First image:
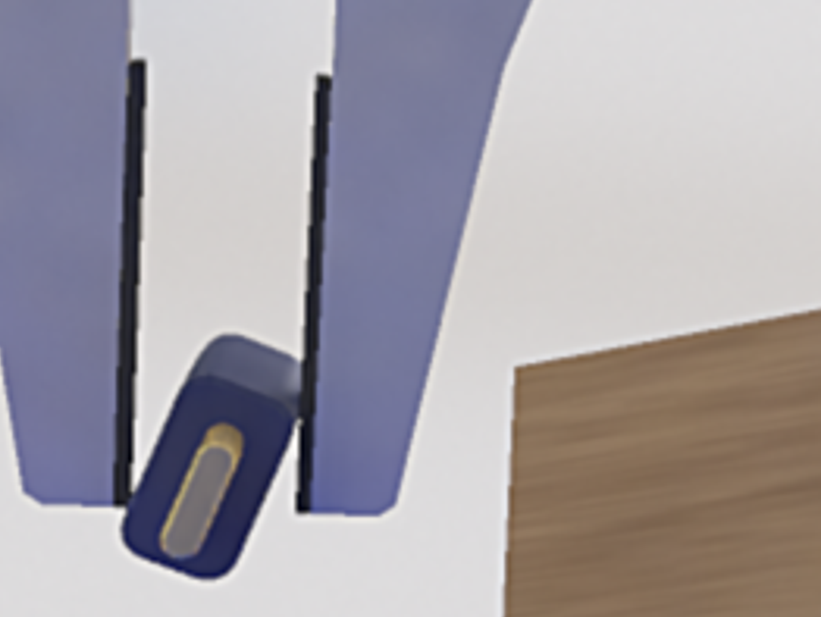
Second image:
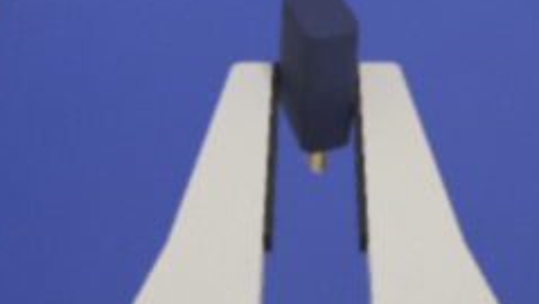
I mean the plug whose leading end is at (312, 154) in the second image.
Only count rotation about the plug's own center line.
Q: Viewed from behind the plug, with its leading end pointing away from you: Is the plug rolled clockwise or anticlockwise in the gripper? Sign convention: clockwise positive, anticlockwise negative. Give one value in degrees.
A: -20
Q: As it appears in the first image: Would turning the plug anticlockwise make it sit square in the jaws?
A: yes
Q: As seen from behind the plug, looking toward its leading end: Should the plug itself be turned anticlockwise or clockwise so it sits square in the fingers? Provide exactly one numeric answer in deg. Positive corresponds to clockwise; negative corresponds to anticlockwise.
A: 20
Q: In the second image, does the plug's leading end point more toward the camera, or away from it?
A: away
